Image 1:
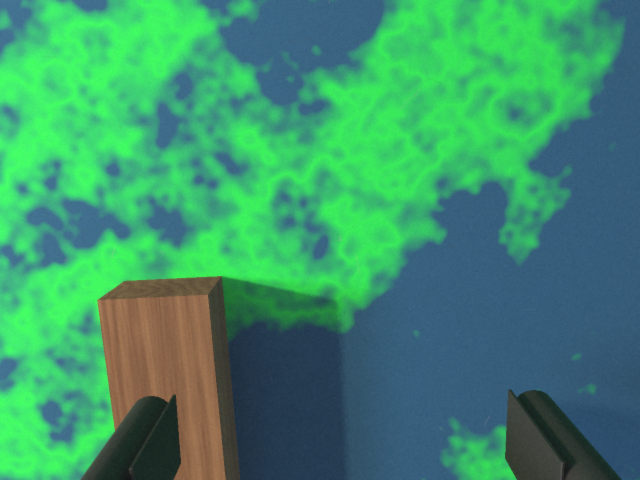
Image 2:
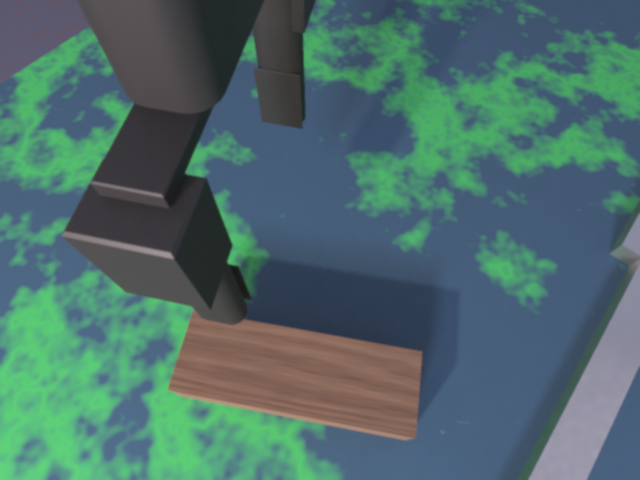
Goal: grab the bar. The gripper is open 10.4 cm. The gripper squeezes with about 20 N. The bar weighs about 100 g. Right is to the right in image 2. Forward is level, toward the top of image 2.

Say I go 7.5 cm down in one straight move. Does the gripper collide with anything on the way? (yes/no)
yes
